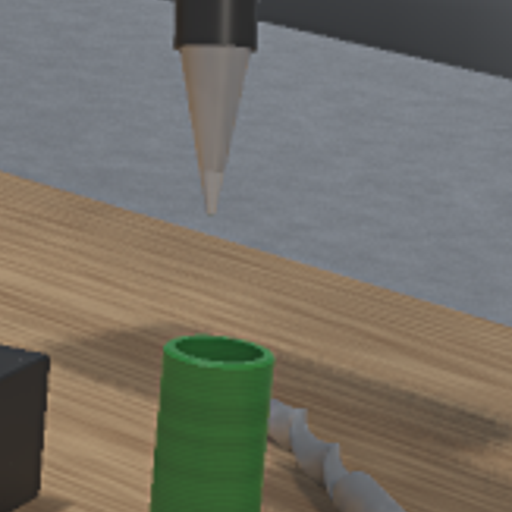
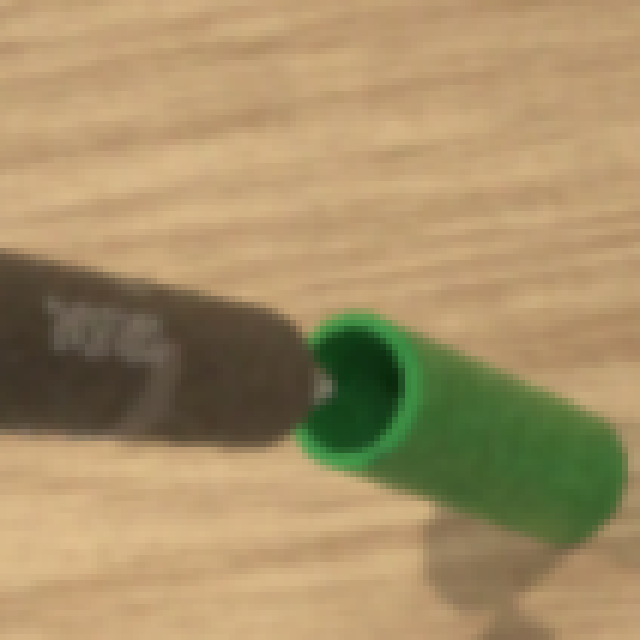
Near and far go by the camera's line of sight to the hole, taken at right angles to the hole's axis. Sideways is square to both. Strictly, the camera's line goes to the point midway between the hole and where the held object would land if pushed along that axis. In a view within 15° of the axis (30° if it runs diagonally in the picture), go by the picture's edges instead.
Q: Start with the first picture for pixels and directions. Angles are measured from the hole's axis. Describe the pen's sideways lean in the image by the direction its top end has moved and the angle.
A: Left, 3.6°
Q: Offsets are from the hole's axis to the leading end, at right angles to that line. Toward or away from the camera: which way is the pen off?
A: Away from the camera
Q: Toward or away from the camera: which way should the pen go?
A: Toward the camera
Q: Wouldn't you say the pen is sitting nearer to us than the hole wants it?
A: No
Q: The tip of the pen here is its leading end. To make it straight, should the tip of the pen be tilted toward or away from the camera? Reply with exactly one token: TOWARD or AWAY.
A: AWAY
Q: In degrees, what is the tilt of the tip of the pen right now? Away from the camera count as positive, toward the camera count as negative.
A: -16.7°
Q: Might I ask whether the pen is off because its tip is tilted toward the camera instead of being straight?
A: Yes
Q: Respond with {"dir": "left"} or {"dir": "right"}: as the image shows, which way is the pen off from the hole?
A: {"dir": "left"}
